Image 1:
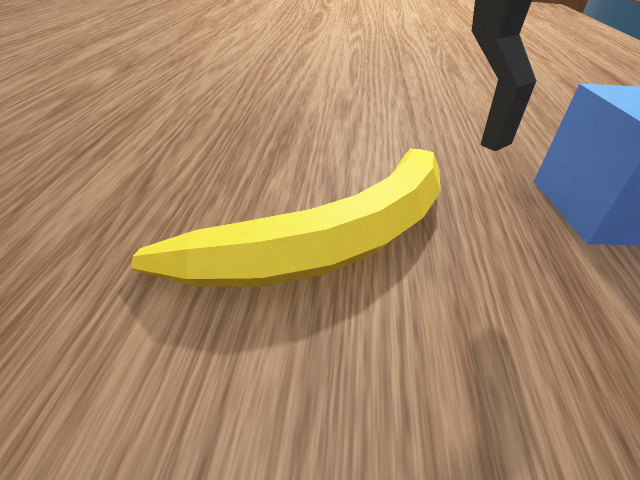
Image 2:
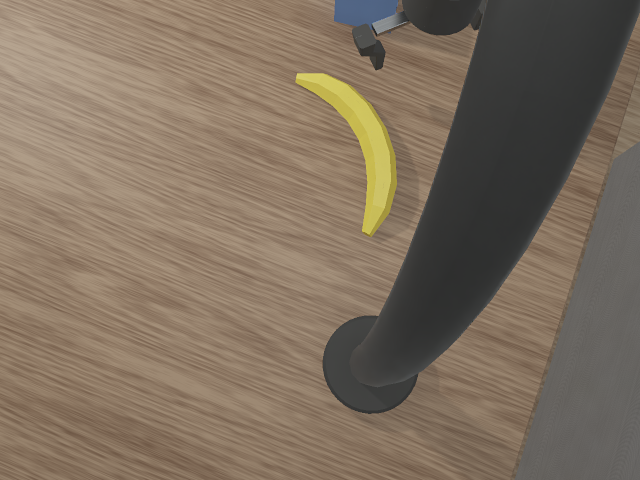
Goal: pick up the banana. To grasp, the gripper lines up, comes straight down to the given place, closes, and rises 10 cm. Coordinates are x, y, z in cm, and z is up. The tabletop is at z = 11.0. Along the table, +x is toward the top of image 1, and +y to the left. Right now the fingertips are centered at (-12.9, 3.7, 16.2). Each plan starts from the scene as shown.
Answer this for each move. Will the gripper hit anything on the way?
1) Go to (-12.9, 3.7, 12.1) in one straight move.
No.
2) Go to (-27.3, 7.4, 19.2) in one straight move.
No.
